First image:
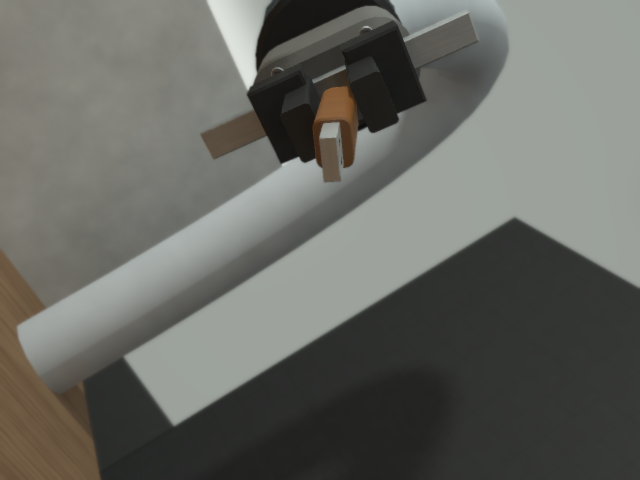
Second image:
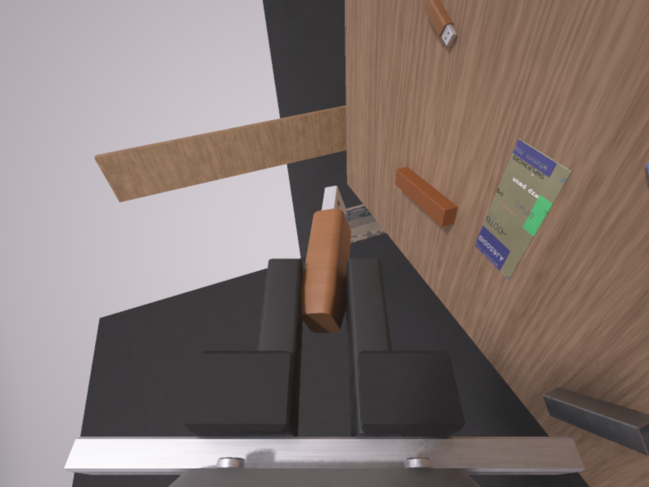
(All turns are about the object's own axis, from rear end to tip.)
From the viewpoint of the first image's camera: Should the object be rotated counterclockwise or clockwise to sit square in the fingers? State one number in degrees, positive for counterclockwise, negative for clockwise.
18

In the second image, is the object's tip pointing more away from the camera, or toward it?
Away

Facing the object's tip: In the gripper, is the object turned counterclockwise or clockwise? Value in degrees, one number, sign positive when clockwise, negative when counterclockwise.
18

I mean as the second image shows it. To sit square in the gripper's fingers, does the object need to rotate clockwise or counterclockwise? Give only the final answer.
Clockwise
